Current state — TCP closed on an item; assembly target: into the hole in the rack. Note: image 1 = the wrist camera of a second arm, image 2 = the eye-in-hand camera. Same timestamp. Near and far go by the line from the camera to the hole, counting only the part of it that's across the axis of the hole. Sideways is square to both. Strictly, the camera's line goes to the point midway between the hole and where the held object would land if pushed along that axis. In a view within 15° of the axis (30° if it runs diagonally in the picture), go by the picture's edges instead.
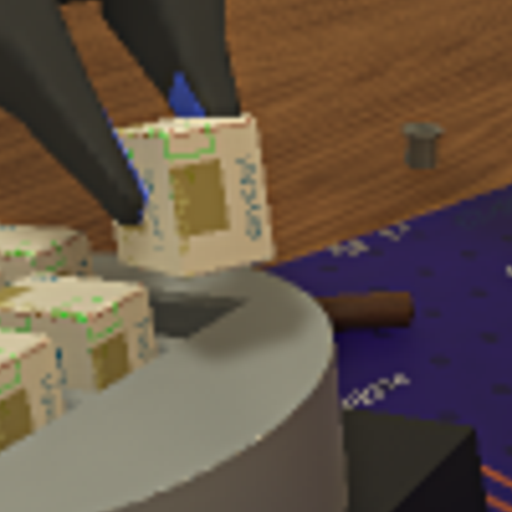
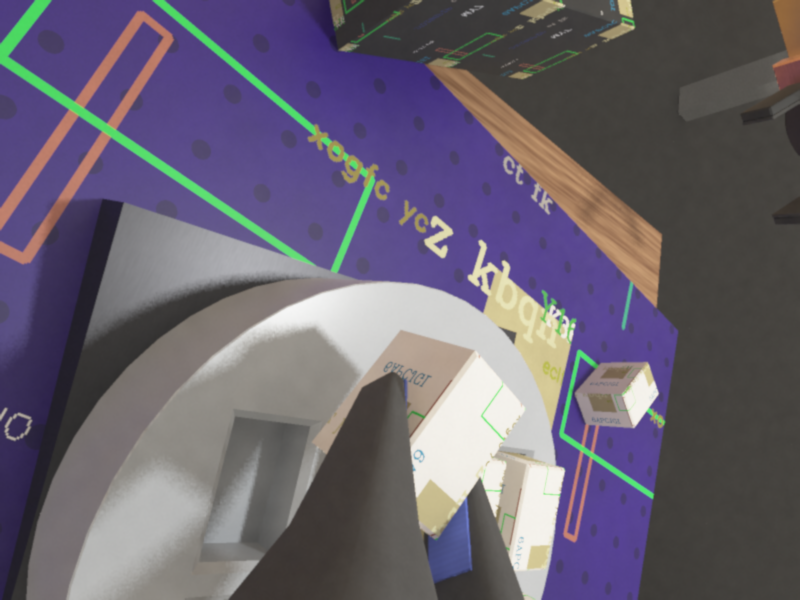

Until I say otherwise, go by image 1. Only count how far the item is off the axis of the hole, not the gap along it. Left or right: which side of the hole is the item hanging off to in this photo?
right
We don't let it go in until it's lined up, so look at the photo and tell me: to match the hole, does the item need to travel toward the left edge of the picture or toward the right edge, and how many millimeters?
Toward the left edge, 11 mm
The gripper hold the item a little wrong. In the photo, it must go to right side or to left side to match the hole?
Left side
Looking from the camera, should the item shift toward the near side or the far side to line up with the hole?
Far side
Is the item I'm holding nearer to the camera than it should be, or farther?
It's nearer than it should be.
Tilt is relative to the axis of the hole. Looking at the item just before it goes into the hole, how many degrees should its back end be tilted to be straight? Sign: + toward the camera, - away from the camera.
+7°
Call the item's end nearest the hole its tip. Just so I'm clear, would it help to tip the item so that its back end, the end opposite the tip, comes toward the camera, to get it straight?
Yes
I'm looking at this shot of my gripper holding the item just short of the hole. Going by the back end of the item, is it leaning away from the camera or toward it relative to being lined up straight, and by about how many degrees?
Away from the camera, 7°
